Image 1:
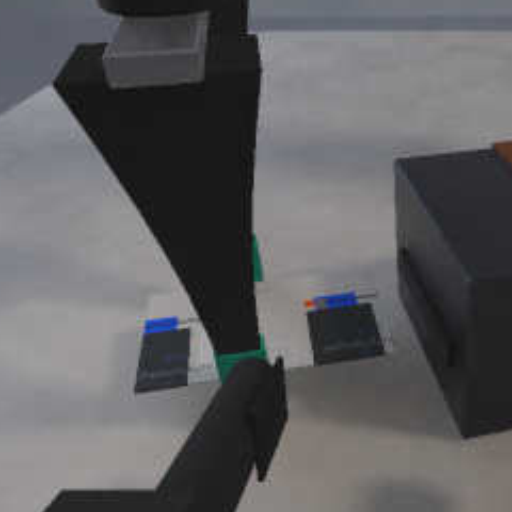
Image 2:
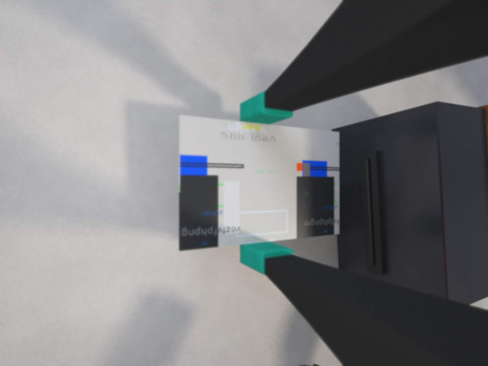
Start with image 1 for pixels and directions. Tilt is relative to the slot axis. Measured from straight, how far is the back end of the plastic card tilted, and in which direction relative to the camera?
2°, away from the camera
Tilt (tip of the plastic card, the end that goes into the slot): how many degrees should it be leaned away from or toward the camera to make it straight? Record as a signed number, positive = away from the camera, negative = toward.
2°
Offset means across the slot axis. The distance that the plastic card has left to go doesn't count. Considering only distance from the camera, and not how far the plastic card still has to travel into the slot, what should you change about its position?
Move it closer to the camera
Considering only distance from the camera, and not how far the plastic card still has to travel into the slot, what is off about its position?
It is too far from the camera
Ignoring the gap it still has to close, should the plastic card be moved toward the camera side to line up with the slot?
Yes
